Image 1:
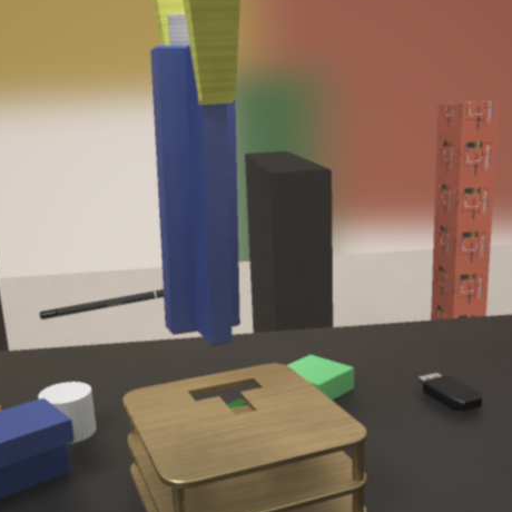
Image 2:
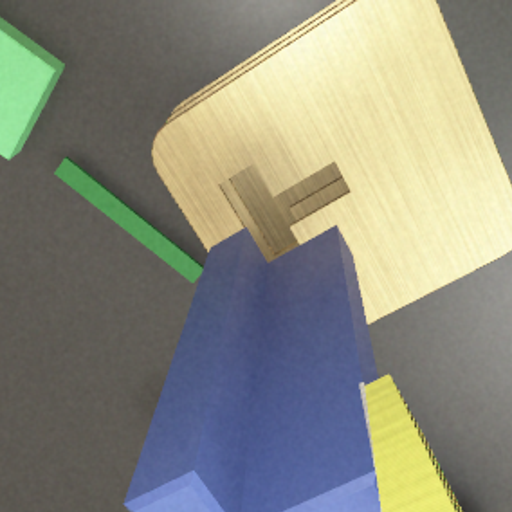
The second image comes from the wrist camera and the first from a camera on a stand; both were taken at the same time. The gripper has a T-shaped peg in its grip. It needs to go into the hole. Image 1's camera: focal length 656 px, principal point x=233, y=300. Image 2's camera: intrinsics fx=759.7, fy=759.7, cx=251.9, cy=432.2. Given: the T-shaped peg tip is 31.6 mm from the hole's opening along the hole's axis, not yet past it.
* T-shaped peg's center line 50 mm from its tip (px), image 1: x=206, y=227
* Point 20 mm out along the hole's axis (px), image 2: x=294, y=223
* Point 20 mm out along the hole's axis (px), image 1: x=230, y=358
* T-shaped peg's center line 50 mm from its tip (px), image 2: x=290, y=336
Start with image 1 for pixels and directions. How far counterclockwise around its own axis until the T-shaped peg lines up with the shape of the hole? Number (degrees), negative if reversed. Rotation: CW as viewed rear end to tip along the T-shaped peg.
0
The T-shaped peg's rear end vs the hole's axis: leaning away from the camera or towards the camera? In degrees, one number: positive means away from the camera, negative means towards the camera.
1
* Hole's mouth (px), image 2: x=293, y=205
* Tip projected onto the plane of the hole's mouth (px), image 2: x=291, y=234
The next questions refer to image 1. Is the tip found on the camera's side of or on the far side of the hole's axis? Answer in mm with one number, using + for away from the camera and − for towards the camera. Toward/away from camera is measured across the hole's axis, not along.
2.7
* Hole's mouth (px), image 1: x=233, y=397
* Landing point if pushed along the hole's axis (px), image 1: x=214, y=396
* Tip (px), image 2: x=291, y=268
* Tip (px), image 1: x=210, y=334
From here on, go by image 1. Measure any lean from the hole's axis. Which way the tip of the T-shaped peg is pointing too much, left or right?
It points too much to the left.
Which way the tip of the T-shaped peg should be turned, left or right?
It should be turned to the right.
